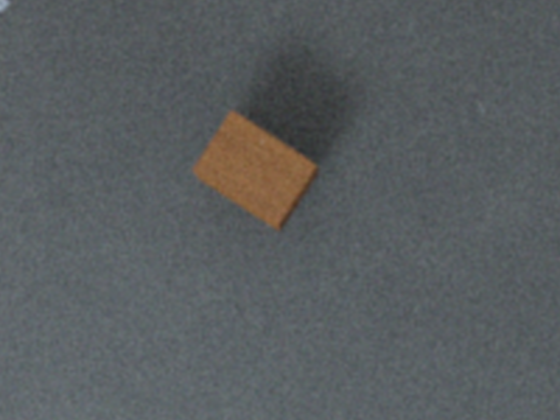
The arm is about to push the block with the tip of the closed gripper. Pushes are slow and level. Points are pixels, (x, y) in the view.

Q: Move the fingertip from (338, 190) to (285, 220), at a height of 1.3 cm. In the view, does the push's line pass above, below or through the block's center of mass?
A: Below it

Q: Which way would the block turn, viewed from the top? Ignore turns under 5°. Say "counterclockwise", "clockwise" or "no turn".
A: clockwise
